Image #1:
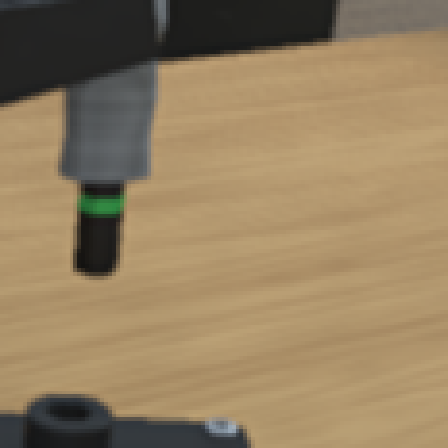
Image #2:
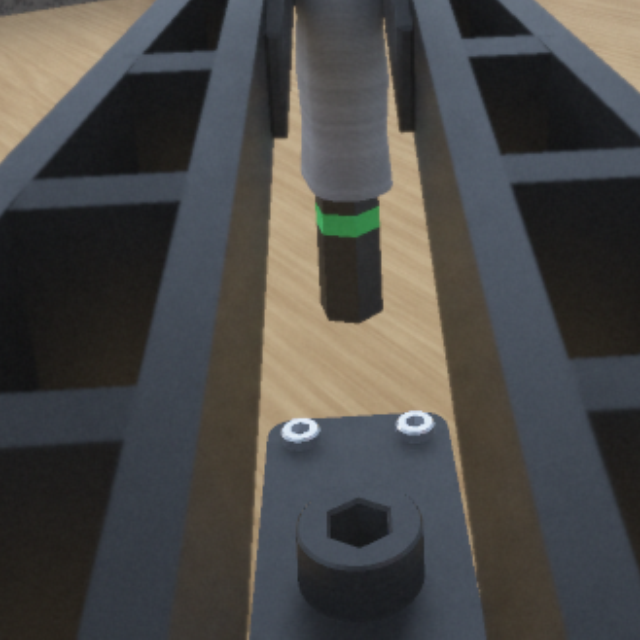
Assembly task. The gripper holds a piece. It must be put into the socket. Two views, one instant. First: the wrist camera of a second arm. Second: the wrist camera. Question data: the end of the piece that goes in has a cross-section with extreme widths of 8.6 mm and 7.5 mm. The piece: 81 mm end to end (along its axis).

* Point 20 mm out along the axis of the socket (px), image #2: [353, 384]
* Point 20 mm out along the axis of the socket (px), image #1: [77, 315]
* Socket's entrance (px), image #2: [359, 521]
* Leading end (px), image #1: [95, 270]
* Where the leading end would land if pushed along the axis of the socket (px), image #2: [360, 508]
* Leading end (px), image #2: [351, 309]
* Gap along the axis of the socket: 2.92 cm

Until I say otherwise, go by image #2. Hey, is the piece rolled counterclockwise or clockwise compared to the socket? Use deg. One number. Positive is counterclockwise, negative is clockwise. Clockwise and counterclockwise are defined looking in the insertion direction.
13
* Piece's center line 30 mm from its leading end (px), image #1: [109, 108]
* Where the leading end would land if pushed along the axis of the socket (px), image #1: [83, 412]
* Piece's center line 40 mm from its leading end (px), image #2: [338, 13]
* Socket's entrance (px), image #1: [69, 411]

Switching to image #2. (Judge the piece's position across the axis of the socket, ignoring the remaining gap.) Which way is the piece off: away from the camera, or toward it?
away

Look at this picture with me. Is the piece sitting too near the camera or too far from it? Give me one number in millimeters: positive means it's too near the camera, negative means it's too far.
-2.7 mm
